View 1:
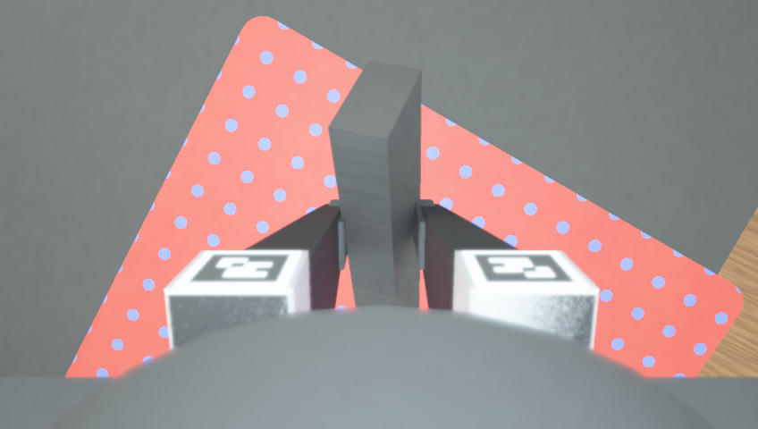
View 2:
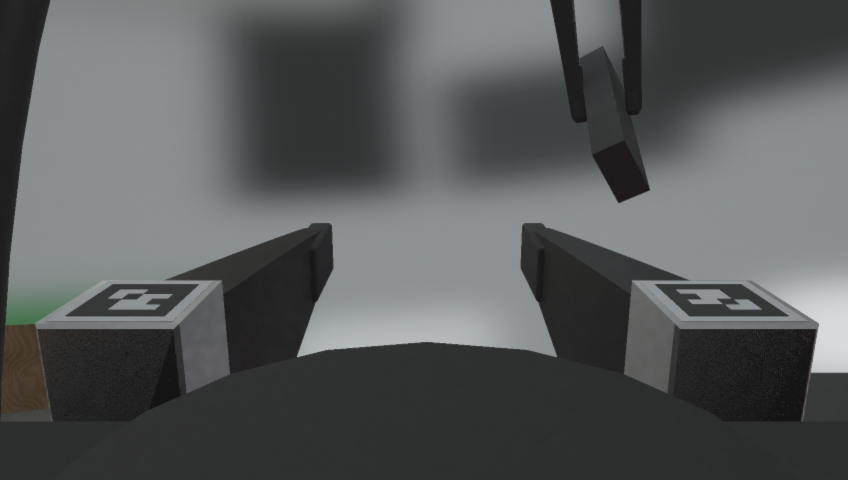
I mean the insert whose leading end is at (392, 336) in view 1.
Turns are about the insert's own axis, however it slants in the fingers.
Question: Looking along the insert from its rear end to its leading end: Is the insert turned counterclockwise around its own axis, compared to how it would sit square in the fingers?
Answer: no

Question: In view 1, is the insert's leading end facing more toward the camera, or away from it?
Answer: away

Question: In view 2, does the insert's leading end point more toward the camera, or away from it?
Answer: toward
